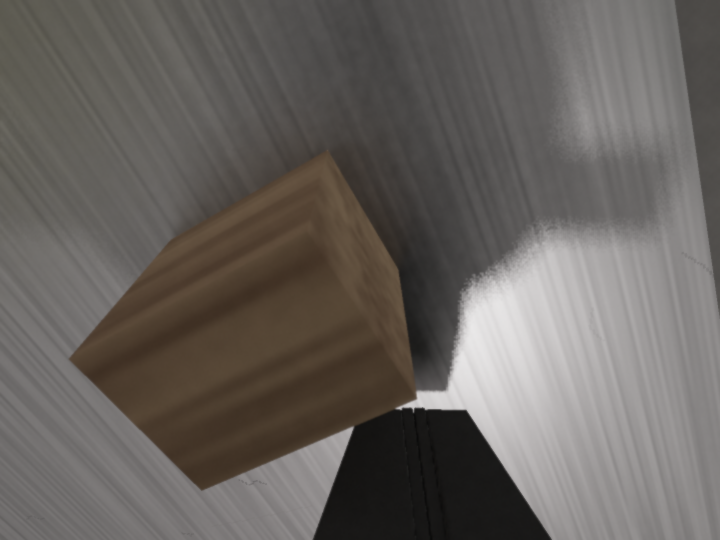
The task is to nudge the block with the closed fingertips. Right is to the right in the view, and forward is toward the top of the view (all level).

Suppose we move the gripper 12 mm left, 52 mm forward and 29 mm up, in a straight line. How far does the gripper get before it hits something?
About 18 mm
